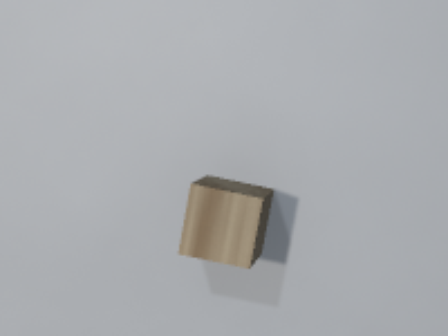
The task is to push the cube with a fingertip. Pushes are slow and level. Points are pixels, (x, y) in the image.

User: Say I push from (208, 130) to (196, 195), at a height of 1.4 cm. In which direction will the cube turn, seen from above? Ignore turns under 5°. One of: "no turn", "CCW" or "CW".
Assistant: CCW
